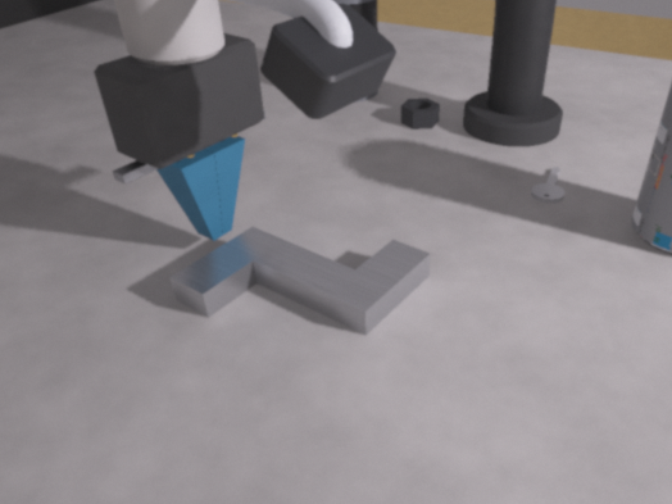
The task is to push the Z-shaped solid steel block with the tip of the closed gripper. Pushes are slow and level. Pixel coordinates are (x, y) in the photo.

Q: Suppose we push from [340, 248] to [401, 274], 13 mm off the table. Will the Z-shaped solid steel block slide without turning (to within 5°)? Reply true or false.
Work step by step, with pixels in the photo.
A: In the photo, it goes mostly right.
The center of mass is at [304, 276]. Projected to the push's height, it's at [304, 271].
The push's line passes above the center of mass.
Pushing right, above the center of mass, turns it clockwise.
Answer: false
